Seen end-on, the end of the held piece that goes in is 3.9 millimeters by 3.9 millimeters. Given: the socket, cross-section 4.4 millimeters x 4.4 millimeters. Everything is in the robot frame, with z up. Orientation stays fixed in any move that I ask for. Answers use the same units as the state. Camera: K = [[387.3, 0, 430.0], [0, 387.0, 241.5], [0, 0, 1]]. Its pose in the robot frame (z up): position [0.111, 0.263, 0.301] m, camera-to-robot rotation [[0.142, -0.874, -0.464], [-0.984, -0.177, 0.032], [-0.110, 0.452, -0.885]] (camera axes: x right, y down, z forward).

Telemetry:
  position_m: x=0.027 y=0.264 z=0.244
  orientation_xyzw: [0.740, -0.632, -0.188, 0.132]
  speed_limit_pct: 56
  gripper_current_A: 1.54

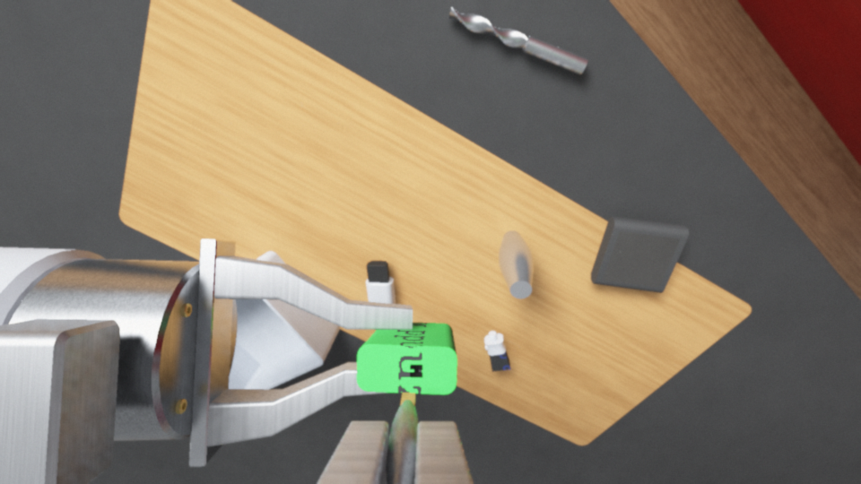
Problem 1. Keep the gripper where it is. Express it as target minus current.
x=0.000 y=0.000 z=0.000
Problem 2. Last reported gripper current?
1.54 A
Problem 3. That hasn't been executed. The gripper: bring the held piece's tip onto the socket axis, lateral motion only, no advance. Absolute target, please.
x=0.031 y=0.263 z=0.242
